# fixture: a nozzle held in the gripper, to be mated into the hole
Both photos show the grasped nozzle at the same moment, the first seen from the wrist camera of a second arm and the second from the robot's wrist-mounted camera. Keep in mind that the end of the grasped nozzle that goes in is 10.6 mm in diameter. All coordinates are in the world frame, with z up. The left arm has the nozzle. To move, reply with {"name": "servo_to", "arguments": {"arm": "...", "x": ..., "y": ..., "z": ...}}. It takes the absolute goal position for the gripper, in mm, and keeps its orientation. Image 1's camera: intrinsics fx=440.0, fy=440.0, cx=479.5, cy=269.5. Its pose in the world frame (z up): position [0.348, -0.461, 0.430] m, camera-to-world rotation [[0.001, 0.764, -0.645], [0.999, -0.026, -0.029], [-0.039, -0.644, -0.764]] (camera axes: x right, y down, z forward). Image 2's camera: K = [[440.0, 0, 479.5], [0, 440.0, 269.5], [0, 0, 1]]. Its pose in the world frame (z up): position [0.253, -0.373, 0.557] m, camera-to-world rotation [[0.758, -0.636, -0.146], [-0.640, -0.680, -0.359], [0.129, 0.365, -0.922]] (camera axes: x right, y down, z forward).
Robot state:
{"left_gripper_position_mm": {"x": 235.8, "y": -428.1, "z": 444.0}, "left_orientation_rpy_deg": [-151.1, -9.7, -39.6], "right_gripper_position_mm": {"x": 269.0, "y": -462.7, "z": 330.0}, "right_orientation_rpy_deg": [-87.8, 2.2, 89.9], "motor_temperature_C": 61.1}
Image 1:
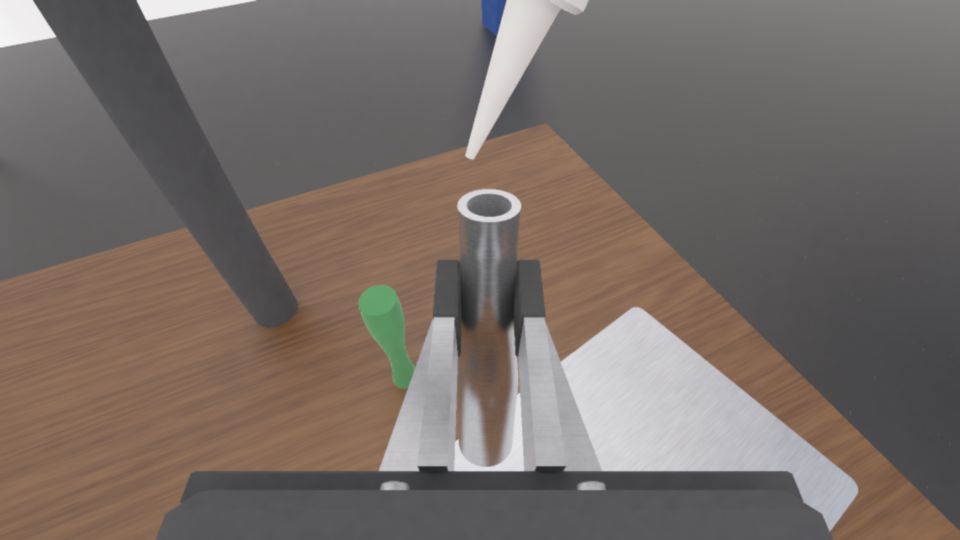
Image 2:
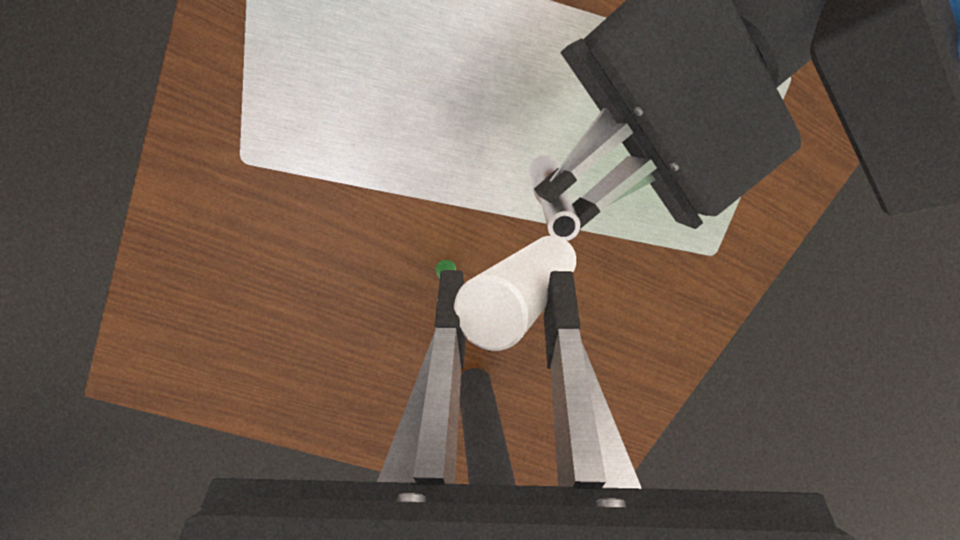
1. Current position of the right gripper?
{"x": 269.0, "y": -462.7, "z": 330.0}
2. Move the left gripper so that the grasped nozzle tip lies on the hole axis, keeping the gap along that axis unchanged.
{"name": "servo_to", "arguments": {"arm": "left", "x": 238.9, "y": -423.4, "z": 444.4}}
